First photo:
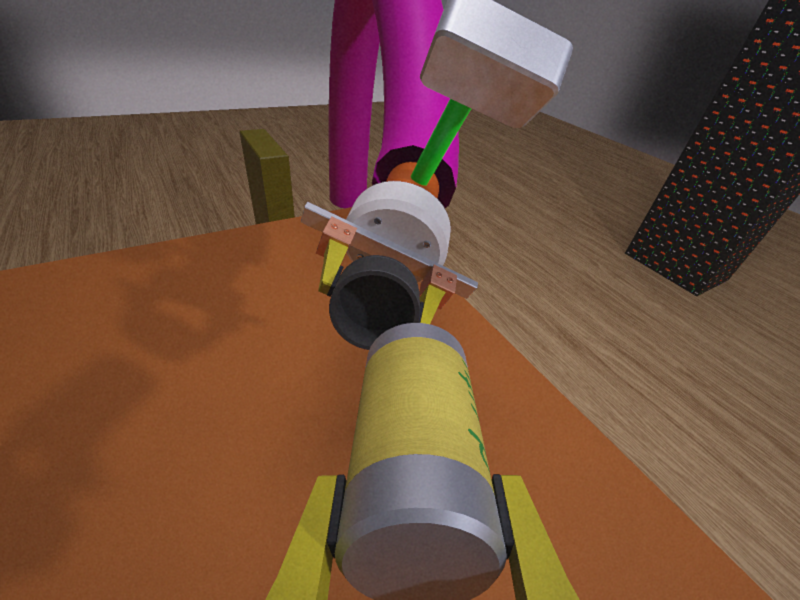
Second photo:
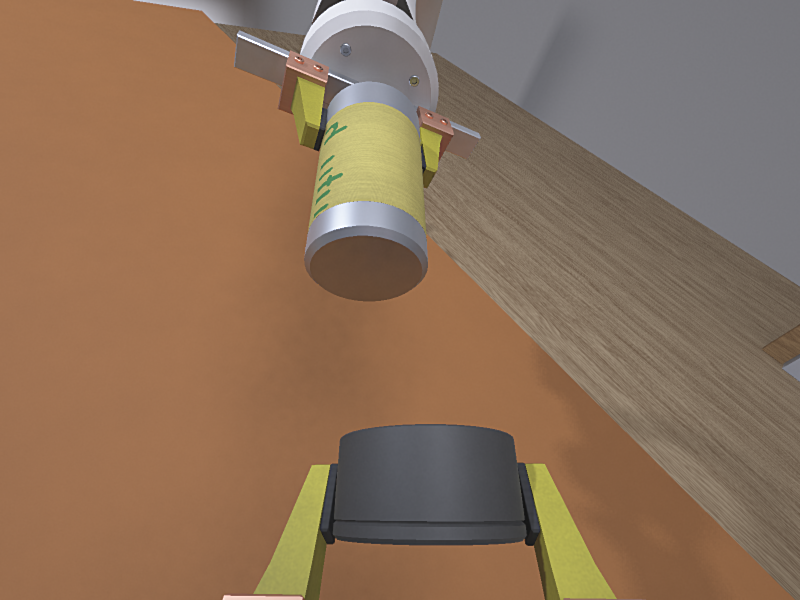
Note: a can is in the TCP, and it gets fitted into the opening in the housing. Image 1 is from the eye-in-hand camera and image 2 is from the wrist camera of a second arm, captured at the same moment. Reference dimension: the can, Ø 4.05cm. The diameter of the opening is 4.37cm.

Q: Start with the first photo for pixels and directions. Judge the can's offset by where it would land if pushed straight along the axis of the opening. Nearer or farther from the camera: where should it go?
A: farther

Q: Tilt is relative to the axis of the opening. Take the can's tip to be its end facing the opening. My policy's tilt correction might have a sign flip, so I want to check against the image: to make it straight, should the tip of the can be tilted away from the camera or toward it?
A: The tip should be tilted away from the camera.

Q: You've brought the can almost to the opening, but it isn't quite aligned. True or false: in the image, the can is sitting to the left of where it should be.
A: False

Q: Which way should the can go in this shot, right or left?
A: It should go left.

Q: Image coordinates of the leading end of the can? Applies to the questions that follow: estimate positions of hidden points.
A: x=415, y=361

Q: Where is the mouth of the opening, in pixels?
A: x=374, y=312

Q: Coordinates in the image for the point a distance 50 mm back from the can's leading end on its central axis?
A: x=418, y=465

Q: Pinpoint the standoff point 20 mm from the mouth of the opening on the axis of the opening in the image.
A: x=370, y=331

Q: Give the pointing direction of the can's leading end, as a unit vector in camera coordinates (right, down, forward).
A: [0.02, -0.48, 0.88]

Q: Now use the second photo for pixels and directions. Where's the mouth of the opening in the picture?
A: x=425, y=440

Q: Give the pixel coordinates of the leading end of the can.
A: x=366, y=272

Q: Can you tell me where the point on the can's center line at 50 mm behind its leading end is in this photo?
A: x=370, y=169

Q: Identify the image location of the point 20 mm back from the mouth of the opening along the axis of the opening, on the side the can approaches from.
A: x=423, y=374

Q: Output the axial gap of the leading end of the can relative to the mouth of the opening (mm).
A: 50.4 mm

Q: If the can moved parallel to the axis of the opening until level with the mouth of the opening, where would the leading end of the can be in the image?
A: x=357, y=433

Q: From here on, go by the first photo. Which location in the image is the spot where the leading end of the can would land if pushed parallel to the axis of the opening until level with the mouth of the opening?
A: x=414, y=306

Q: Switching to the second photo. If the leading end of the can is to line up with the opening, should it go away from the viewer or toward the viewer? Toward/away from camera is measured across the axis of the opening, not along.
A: away
